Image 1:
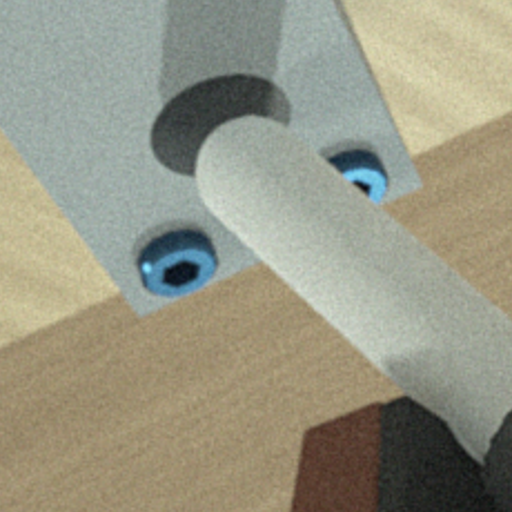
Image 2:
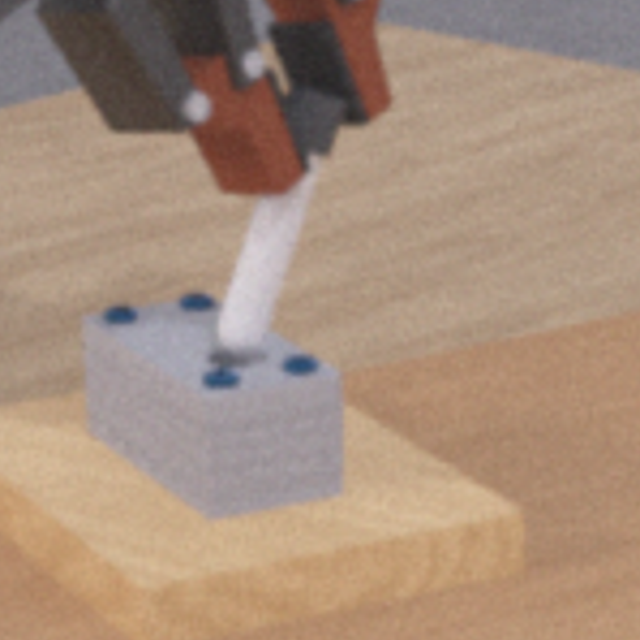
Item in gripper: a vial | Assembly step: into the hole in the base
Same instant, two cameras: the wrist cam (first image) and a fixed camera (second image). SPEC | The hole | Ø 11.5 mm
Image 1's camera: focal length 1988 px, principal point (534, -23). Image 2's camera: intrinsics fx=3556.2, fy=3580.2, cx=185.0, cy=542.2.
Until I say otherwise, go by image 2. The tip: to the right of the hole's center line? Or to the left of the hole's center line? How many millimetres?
0.3 mm left

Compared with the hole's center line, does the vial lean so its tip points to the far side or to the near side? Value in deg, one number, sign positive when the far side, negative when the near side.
-9
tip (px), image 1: (221, 144)
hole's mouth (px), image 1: (221, 126)
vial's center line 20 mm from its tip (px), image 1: (376, 282)
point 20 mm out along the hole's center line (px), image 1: (288, 318)
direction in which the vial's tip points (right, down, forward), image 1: [-0.66, -0.46, 0.59]
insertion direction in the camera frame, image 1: [-0.35, -0.65, 0.68]
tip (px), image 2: (234, 351)
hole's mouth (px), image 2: (236, 357)
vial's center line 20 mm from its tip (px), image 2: (269, 245)
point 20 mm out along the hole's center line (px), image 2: (233, 250)
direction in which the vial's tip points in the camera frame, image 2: [-0.31, 0.93, 0.20]
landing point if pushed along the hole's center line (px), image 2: (235, 358)
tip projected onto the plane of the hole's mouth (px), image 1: (216, 131)
